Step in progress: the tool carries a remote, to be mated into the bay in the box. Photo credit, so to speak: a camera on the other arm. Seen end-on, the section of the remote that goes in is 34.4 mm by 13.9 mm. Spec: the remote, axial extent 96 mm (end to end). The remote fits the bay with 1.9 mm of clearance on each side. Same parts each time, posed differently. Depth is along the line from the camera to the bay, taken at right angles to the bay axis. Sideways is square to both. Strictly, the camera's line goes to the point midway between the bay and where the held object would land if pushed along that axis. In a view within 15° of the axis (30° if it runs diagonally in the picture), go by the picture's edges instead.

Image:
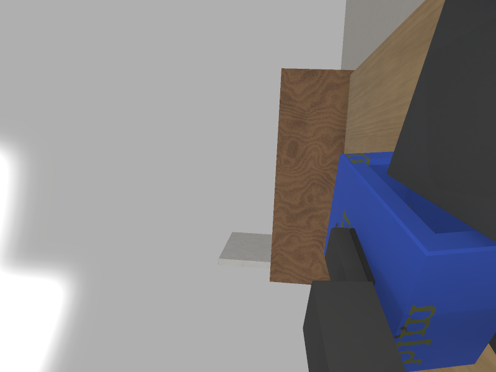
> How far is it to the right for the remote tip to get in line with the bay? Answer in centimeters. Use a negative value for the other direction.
-0.73
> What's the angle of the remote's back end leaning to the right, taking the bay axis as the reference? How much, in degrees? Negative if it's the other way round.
3
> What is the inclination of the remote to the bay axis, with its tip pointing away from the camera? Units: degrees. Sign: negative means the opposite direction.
-4
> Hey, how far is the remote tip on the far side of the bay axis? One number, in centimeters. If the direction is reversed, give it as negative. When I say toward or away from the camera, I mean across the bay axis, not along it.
-0.73
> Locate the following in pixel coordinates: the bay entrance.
(425, 187)
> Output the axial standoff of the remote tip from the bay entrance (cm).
0.16

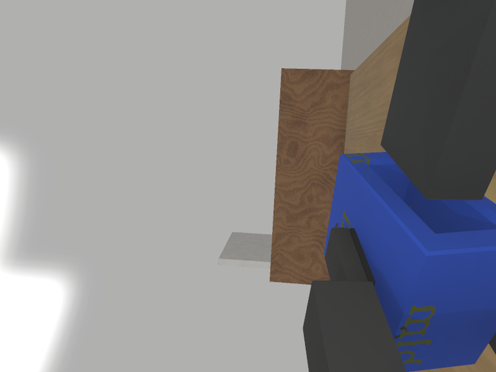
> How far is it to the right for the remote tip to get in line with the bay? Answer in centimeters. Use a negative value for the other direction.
0.21
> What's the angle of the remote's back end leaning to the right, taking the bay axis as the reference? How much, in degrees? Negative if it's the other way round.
0
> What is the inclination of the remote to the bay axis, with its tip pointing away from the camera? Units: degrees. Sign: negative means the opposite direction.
0
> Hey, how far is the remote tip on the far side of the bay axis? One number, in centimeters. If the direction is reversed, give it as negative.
0.12
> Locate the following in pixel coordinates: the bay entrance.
(425, 187)
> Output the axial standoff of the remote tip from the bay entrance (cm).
0.48

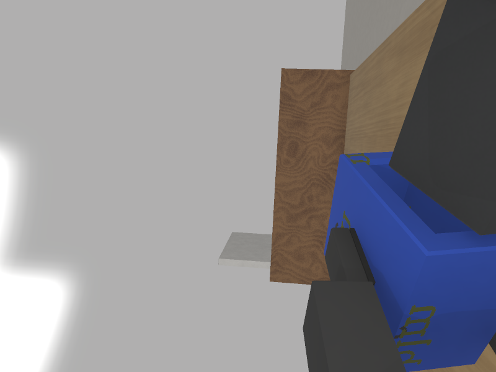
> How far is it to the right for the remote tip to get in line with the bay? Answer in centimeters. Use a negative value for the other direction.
-0.58
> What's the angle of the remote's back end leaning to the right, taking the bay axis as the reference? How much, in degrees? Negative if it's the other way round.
4
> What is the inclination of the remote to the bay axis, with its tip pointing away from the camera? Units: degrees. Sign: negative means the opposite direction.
-3
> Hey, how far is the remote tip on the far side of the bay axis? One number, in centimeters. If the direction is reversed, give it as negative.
-0.60
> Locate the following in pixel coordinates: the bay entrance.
(425, 187)
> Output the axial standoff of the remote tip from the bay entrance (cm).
0.24

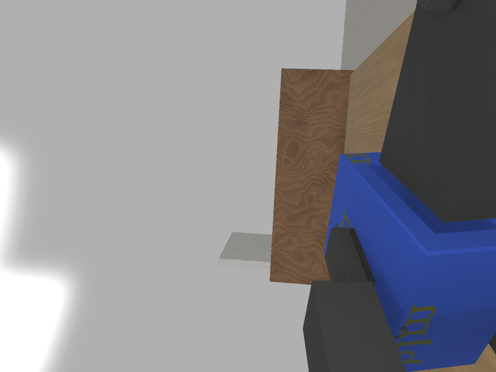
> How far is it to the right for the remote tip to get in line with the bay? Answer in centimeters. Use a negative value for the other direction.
-0.07
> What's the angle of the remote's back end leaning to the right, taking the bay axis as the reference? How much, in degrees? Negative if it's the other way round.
0
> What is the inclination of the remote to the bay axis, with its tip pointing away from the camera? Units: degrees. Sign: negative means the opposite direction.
0
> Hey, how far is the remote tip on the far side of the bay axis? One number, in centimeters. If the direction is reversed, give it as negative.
-0.03
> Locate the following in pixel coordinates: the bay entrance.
(425, 187)
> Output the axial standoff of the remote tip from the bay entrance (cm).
0.02
